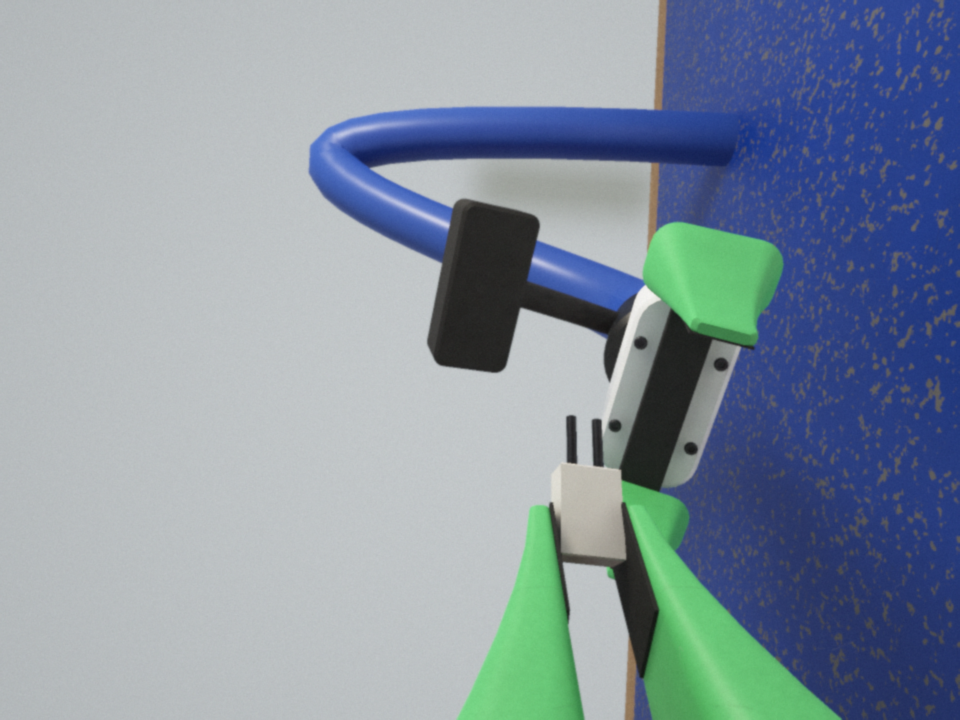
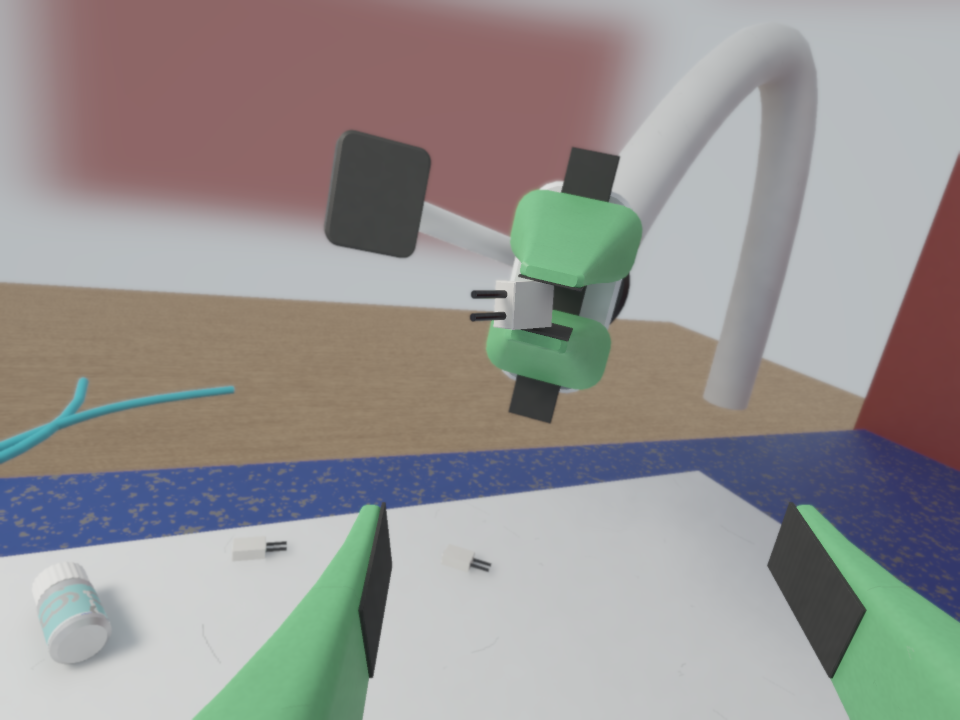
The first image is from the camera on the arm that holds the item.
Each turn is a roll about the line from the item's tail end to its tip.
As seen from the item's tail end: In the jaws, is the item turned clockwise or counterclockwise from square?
clockwise
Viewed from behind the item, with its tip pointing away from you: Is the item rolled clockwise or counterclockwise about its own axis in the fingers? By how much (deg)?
9° clockwise
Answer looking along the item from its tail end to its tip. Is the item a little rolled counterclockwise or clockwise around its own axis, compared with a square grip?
clockwise
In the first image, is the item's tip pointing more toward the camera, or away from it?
away
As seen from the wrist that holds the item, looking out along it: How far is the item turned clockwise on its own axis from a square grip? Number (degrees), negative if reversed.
+9
